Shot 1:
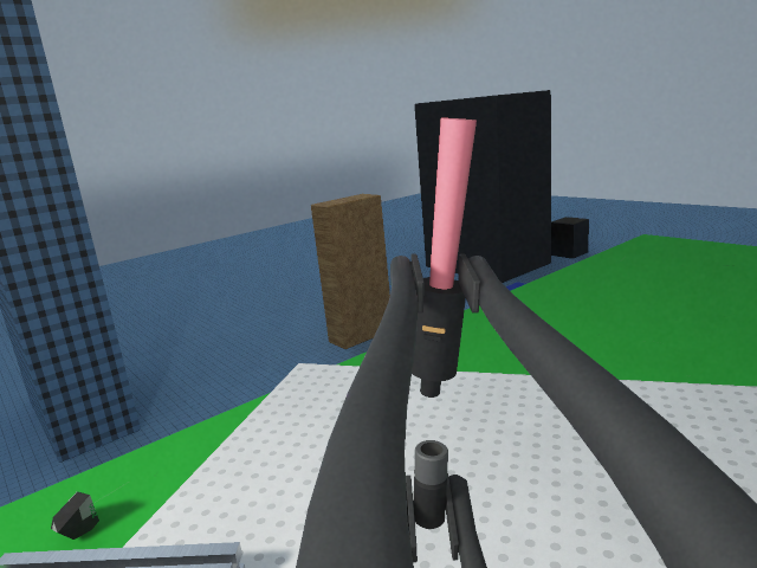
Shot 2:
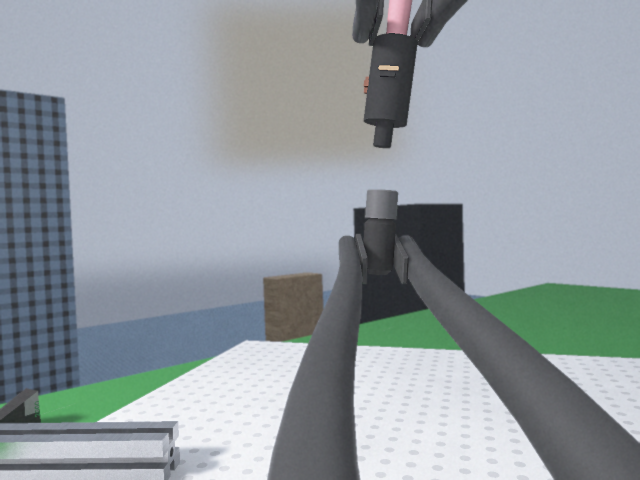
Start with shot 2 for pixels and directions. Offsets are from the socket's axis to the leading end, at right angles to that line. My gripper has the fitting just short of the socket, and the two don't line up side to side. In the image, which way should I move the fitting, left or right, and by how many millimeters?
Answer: Right, 1.1 mm

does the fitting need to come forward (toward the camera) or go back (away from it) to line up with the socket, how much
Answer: forward, 6.6 mm

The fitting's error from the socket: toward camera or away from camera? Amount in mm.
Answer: Away from camera, 6.6 mm.

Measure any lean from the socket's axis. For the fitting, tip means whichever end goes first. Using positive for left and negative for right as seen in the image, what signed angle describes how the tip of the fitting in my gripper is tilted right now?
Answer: 3°
